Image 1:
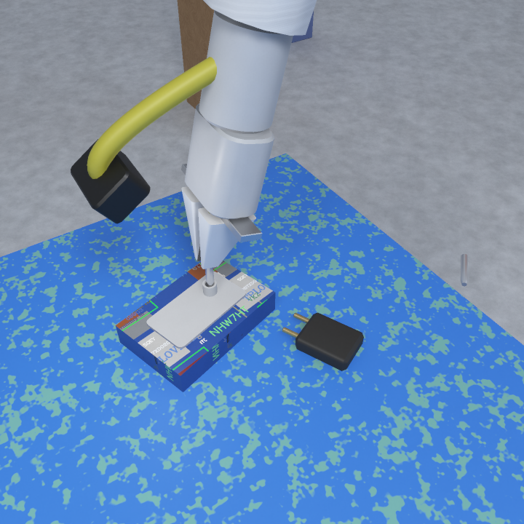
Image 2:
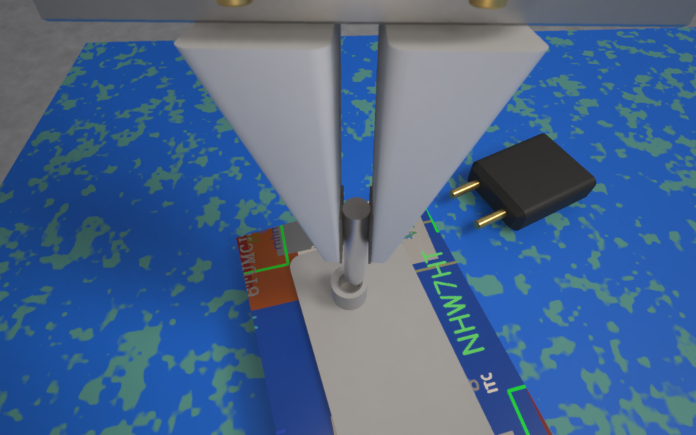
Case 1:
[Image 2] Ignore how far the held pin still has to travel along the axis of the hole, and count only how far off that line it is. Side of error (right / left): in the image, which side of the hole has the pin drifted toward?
Right
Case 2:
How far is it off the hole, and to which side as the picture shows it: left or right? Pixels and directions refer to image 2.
2 mm to the right
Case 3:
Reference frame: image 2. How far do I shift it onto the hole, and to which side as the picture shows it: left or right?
2 mm to the left
